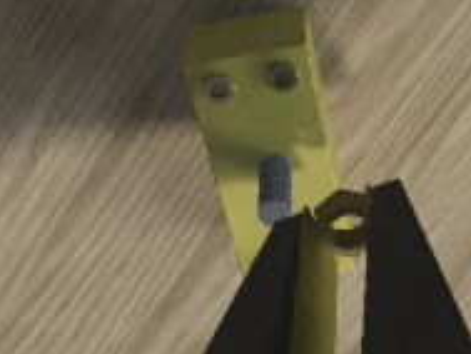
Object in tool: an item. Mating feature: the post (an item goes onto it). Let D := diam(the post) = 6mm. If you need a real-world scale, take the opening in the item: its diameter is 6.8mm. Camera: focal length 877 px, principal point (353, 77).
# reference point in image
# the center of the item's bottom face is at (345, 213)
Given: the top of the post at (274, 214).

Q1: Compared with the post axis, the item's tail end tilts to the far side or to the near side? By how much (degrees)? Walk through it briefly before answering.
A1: If it were straight, the item would be seen about 34° from end-on
It's seen about 38° from end-on
Its tail end leans 38 - 34 = 4° to the far side, so its leading end points to the near side
So: far side, 4°
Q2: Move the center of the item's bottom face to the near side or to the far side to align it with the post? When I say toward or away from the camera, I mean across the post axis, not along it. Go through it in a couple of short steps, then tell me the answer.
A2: Leading end at (345, 213), post at (274, 214)
Gap along the axis ≈ 7.4 mm
Pushed straight on, it lands at (343, 189)
Its miss has a component of 23.6 px to the near side
Scale that way ≈ 4.85 px/mm
Offset = 23.6 / 4.85 = 4.9 mm
So: far side
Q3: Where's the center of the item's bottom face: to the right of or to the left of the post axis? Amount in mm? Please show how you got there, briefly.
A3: Leading end at (345, 213), post at (274, 214)
Gap along the axis ≈ 7.4 mm
Pushed straight on, it lands at (343, 189)
Its miss has a component of 69.9 px right
Scale that way ≈ 5.75 px/mm
Offset = 69.9 / 5.75 = 12.2 mm
So: right, 12.2 mm
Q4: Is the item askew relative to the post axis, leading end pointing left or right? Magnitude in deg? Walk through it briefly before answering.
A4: Leading end at (345, 213)
10 mm back along its center line: (352, 252)
If it were straight, that would be at (348, 249)
The difference has a component of 3.9 px right
At about 6.42 px/mm, that's 3.9 / 6.42 = 0.6 mm
Its tail end leans asin(0.6 / 10) = 3° that way, so its leading end points left
So: left, 3°
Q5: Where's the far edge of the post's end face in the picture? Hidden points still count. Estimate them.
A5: (274, 228)
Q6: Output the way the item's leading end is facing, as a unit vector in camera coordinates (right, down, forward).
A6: [-0.12, -0.48, 0.87]
